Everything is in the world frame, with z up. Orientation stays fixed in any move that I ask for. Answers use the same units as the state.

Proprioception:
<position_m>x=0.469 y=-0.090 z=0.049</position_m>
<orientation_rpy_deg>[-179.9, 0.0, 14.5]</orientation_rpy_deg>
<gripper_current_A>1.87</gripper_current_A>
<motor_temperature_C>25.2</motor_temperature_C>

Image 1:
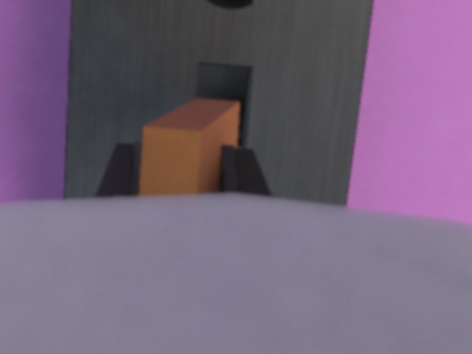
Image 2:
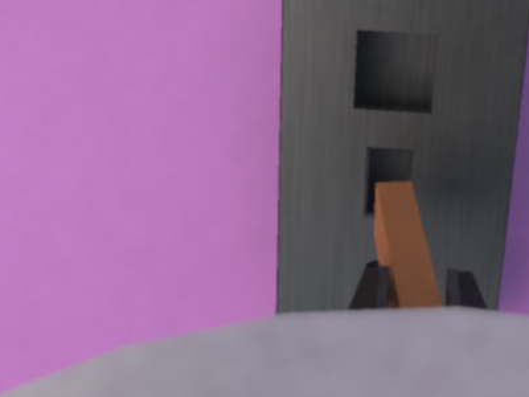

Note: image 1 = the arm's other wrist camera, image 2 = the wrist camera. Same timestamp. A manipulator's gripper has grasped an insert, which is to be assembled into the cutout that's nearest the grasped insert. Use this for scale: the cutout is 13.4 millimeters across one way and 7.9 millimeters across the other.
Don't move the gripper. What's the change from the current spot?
x=0.000 y=0.000 z=0.000
